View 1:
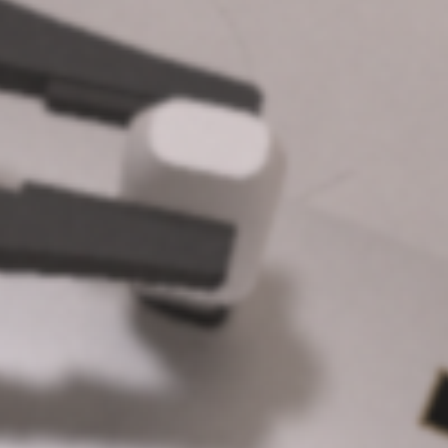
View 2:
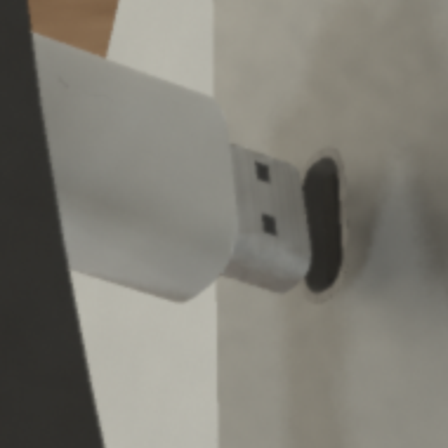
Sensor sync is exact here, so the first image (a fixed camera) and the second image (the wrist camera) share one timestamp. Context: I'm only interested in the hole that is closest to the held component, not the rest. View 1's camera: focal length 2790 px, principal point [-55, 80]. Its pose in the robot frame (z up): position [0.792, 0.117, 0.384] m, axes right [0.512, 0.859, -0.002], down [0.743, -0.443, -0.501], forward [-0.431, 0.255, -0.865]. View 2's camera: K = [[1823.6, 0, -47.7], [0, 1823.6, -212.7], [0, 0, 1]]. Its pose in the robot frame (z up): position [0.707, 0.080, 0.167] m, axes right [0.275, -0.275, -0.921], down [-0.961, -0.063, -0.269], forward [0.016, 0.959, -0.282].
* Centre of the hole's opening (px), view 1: [184, 297]
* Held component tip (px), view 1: [179, 281]
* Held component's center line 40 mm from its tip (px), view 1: [206, 153]
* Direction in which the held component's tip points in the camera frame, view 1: [0.01, 0.40, 0.92]
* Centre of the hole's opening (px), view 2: [321, 224]
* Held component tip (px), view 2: [287, 228]
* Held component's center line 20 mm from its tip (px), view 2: [80, 159]
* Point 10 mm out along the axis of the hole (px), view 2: [215, 199]
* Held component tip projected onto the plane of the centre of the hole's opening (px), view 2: [321, 236]
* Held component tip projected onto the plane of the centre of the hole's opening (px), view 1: [177, 293]

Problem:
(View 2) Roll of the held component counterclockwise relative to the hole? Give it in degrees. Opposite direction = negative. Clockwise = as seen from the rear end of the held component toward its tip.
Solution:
+11

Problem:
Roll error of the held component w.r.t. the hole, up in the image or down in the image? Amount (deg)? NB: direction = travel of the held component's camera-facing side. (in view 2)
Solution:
Up, 11°

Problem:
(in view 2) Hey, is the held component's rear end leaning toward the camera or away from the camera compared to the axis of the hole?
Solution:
Toward

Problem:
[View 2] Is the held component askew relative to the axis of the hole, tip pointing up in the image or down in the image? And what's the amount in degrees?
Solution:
Down, 5°

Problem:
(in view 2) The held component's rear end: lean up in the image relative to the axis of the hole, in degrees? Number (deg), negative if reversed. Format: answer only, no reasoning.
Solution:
+5

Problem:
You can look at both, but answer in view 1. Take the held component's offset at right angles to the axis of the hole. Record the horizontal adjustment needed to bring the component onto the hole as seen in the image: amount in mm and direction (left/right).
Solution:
0.9 mm right
